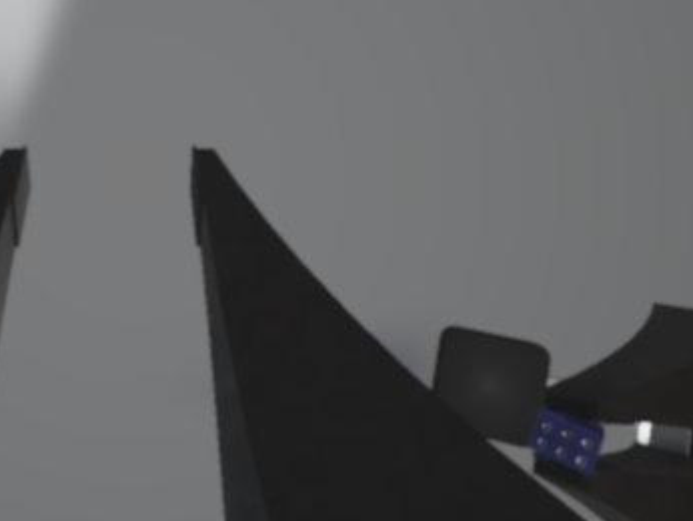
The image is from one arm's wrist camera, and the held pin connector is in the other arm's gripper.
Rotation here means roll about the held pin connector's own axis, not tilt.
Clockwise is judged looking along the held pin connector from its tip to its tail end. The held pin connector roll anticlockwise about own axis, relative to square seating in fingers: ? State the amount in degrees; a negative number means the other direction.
-9
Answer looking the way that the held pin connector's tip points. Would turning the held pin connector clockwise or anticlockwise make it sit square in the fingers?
clockwise
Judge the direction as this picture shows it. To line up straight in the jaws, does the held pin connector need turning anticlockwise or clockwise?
anticlockwise
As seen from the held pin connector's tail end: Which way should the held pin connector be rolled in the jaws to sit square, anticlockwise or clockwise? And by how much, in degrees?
clockwise, 9 deg
